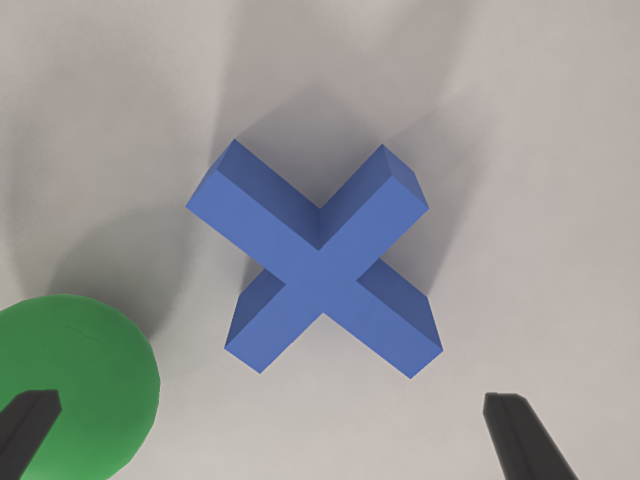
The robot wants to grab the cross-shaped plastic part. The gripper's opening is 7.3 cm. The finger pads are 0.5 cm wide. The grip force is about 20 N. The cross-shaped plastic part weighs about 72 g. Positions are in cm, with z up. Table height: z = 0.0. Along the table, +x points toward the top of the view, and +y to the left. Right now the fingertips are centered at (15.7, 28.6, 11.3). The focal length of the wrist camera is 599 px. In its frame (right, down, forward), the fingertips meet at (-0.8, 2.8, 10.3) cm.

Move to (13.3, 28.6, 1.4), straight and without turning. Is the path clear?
Yes.
